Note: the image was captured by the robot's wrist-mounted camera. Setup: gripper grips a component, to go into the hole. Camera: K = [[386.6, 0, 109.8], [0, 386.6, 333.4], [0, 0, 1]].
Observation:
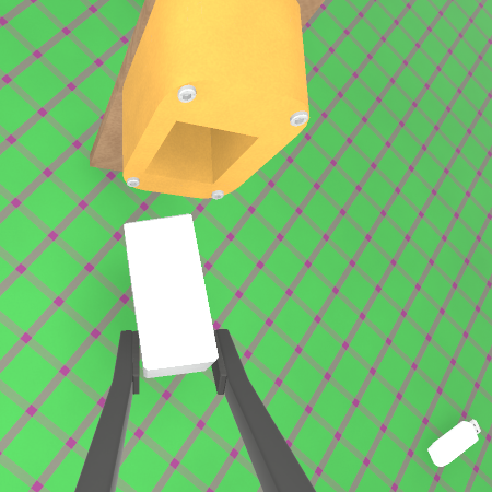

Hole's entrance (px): (197, 156)
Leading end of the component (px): (156, 233)
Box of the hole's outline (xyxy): [143, 120, 259, 184]
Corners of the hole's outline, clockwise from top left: (176, 120), (259, 137), (212, 184), (143, 173)
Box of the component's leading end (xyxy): [126, 213, 187, 250]
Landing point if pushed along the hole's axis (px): (155, 214)
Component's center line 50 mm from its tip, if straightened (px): (158, 344)
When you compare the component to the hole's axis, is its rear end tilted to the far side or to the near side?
Near side
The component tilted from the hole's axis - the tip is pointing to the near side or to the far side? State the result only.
Far side
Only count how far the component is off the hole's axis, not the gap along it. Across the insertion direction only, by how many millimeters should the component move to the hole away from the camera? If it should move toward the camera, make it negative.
-40.3 mm
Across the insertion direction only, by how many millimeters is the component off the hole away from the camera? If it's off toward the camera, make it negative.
+40.3 mm
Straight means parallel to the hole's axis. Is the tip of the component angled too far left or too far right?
Too far left
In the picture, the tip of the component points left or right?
left
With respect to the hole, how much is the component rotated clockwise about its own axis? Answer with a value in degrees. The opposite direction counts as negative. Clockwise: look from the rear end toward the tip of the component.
-19.9
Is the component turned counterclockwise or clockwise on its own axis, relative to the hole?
Counterclockwise
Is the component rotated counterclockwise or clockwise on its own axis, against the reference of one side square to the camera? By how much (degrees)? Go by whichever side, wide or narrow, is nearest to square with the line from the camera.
Clockwise, 6.0 deg
